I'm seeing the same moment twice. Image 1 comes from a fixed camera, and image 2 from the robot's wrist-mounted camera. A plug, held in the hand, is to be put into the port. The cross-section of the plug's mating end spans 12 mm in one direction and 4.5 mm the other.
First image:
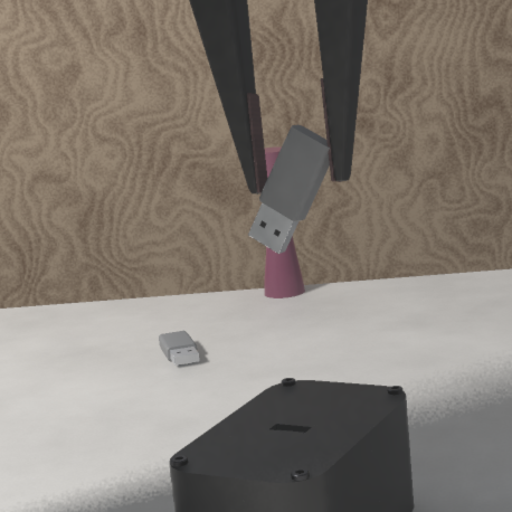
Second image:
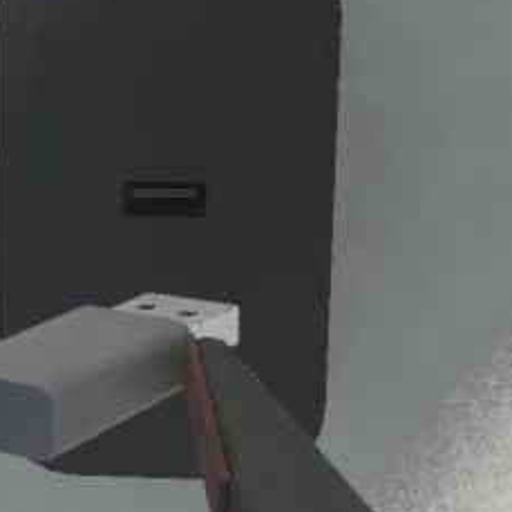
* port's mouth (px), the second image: (164, 199)
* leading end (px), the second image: (192, 317)
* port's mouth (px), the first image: (290, 428)
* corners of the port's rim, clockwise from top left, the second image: (122, 181), (206, 182), (205, 217), (121, 216)
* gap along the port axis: 57.6 mm
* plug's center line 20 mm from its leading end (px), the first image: (291, 187)
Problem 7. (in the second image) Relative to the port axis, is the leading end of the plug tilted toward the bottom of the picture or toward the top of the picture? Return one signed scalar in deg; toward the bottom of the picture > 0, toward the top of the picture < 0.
-5.1
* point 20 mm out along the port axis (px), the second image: (156, 216)
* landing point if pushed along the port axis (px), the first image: (282, 419)
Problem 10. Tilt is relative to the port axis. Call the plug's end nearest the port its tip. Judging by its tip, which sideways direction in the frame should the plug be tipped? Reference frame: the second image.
Left
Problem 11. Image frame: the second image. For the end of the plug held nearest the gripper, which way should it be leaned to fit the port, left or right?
right
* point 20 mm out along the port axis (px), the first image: (284, 367)
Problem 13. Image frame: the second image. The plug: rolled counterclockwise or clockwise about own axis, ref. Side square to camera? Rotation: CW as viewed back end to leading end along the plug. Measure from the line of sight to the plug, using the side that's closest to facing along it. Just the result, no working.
clockwise
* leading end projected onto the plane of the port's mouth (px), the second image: (204, 245)
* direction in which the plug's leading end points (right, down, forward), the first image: [-0.40, 0.86, 0.31]
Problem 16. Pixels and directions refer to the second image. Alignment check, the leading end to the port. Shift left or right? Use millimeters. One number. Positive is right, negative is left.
-6.2
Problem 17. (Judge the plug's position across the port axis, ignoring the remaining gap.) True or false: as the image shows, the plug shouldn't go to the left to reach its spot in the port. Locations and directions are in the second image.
False
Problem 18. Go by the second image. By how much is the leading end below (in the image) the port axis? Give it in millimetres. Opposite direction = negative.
+6.8
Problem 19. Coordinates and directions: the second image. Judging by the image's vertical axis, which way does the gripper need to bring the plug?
Up
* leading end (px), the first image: (266, 243)
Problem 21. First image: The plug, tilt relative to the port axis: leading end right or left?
left
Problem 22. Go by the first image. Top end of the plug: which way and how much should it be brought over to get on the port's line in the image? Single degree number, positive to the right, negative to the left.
-27.7°
